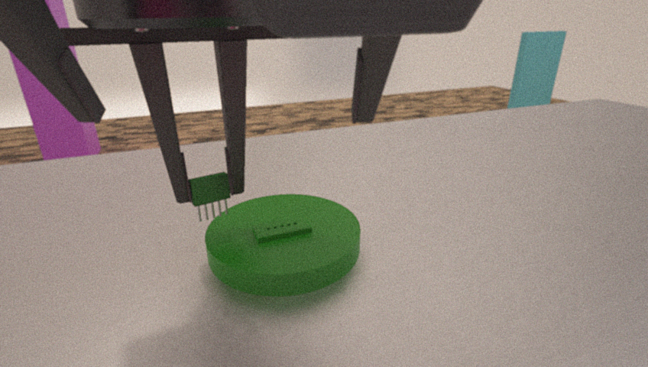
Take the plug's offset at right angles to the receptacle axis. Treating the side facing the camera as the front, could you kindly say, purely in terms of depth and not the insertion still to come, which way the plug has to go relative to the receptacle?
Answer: Toward the front
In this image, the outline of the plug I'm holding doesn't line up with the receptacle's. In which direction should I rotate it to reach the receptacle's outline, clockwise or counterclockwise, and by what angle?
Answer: Clockwise, 12°.
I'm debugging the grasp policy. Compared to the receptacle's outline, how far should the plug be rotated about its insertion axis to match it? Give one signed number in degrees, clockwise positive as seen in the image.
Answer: 12°
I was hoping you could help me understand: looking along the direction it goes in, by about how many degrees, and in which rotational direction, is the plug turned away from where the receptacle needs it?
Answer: 12° counterclockwise
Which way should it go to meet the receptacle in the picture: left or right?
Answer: Right
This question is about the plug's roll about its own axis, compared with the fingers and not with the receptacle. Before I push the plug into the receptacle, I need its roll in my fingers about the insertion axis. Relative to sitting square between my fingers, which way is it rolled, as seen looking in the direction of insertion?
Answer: Counterclockwise
